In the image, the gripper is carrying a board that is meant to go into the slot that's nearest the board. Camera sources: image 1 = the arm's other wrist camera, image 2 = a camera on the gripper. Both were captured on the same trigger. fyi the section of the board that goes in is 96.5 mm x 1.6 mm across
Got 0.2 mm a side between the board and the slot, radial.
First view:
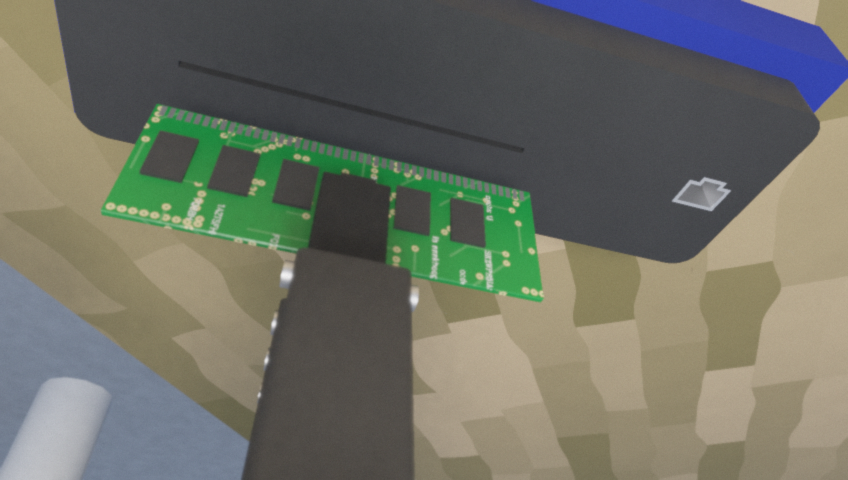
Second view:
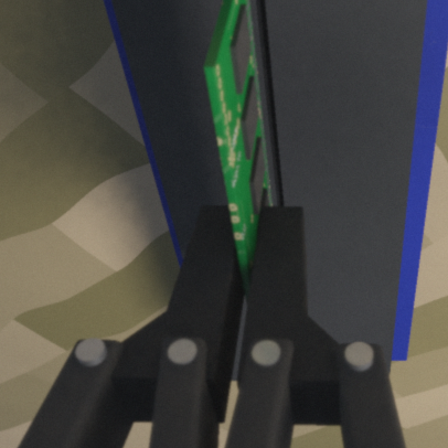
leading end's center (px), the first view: (354, 152)
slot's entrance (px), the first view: (361, 109)
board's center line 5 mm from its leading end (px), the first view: (352, 165)
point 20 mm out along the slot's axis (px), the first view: (354, 157)
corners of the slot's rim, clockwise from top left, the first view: (187, 62), (518, 146), (515, 151), (187, 69)
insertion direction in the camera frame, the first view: [0.02, -0.75, 0.66]
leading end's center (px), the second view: (264, 167)
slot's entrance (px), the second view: (272, 120)
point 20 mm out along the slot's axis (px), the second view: (264, 172)
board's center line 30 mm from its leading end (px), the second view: (250, 264)
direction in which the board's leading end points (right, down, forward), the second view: [0.02, -0.75, 0.66]
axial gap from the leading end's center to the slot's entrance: 18.0 mm
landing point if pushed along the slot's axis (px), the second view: (271, 119)
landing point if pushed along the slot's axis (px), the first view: (360, 110)
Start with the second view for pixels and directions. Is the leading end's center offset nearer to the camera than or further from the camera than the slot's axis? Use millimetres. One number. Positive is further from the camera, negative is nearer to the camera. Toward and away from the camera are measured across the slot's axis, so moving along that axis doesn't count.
0.0
